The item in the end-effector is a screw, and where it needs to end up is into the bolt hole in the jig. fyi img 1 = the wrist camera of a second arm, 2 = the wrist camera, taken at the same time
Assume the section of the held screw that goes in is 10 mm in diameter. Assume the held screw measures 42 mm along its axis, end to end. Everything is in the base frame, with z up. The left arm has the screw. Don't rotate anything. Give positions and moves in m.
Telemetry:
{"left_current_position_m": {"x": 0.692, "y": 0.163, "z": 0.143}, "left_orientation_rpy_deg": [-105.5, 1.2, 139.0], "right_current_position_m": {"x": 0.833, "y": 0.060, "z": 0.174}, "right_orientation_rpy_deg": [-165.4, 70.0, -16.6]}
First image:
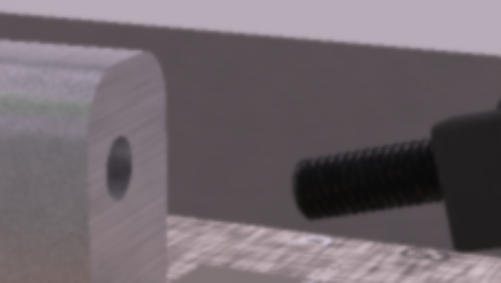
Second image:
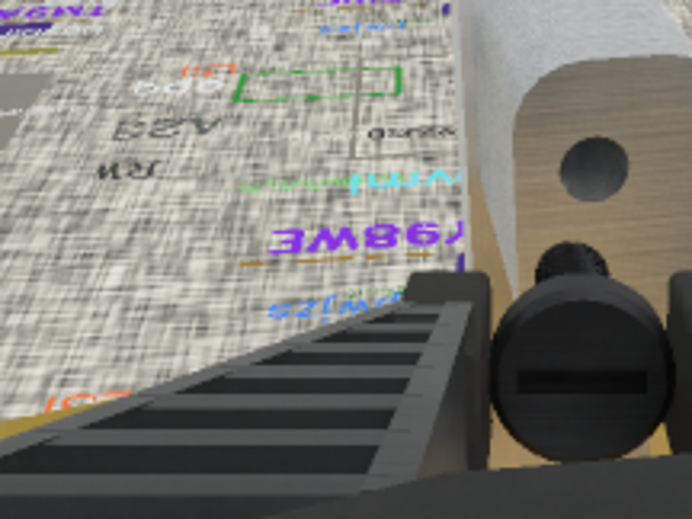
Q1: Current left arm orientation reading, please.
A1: [-105.5, 1.2, 139.0]
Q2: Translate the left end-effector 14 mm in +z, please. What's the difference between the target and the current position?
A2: {"x": 0.000, "y": 0.000, "z": 0.014}
